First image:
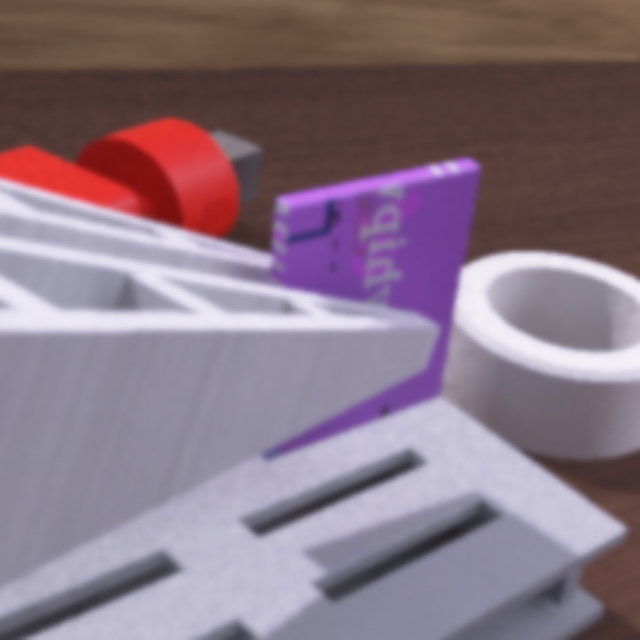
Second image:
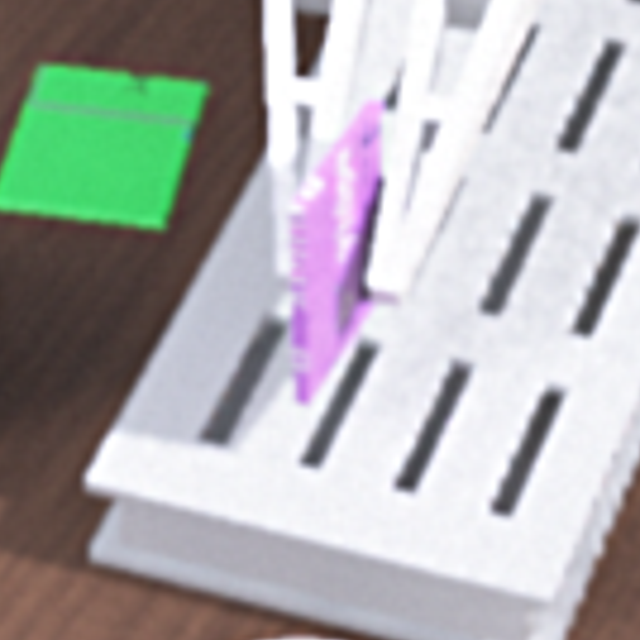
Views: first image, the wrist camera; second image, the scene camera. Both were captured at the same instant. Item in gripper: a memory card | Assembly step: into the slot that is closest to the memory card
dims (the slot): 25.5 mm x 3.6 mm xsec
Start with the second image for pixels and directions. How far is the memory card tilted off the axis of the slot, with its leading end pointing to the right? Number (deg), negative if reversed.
+0.6
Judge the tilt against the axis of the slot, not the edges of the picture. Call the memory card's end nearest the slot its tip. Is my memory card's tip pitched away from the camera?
No.
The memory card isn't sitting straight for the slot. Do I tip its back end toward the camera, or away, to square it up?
Toward
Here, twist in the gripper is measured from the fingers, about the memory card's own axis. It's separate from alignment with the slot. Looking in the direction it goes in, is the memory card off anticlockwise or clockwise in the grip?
clockwise
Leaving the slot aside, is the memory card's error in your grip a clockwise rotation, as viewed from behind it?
Yes
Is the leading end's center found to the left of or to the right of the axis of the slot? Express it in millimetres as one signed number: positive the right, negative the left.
0
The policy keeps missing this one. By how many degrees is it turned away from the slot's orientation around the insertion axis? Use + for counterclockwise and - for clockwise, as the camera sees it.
-4.0°
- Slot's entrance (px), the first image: (340, 488)
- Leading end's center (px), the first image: (352, 424)
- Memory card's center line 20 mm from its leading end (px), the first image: (372, 279)
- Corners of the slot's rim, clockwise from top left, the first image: (238, 519), (410, 447), (429, 461), (258, 536)
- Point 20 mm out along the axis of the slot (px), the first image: (362, 346)
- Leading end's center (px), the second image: (338, 350)
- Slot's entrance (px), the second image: (339, 400)
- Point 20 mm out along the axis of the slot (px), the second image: (339, 288)
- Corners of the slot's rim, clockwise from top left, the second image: (358, 333), (384, 339), (319, 470), (293, 463)
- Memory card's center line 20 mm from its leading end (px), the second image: (337, 228)
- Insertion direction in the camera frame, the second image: [-0.01, 0.75, 0.67]
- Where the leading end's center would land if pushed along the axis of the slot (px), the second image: (338, 402)
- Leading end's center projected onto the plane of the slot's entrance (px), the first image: (342, 487)
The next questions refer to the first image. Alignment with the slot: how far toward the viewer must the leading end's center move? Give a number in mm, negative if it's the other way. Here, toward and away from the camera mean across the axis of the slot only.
0
